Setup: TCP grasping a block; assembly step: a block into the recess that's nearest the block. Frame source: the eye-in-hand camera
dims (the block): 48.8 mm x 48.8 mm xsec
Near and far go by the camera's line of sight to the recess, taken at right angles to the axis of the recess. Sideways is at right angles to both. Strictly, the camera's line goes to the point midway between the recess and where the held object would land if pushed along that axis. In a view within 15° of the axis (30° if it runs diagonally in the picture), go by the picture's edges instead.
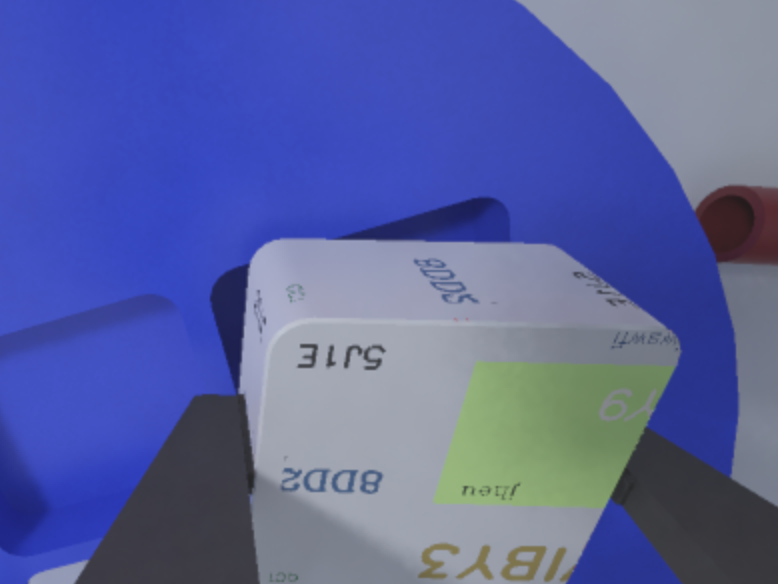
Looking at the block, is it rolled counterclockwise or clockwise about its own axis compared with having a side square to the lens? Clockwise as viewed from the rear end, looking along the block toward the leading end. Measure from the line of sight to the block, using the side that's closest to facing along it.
Clockwise
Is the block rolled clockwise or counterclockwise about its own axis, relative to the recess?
Clockwise
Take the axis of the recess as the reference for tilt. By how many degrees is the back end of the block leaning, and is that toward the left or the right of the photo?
5.2°, toward the left.
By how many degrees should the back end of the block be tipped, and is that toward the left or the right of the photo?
5.2°, toward the right.
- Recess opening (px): (372, 360)
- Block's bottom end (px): (383, 374)
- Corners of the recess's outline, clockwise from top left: (202, 276), (509, 187), (513, 430), (265, 495)
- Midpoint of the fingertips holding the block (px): (397, 407)
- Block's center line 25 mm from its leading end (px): (434, 478)
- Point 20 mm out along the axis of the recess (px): (419, 430)
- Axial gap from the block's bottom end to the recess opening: 4.8 mm
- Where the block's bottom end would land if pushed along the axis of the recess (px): (373, 360)
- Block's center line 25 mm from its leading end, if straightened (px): (452, 474)
